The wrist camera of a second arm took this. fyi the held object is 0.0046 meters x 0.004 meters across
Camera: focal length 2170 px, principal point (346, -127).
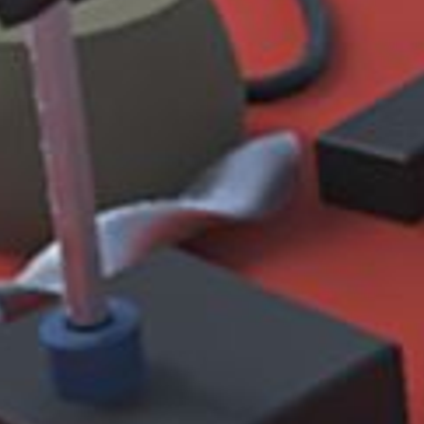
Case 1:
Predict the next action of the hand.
It's lined up and straight, so slide it straight in.
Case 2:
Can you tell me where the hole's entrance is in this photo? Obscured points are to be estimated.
(89, 319)
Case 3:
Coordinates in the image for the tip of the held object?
(88, 318)
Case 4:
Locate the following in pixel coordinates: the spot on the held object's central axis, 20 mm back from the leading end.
(63, 133)
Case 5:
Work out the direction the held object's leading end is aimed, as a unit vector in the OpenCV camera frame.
[0.09, 0.95, 0.29]
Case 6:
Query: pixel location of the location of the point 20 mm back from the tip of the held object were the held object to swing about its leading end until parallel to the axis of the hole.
(62, 133)
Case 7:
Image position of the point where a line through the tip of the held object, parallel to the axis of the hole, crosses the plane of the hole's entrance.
(89, 319)
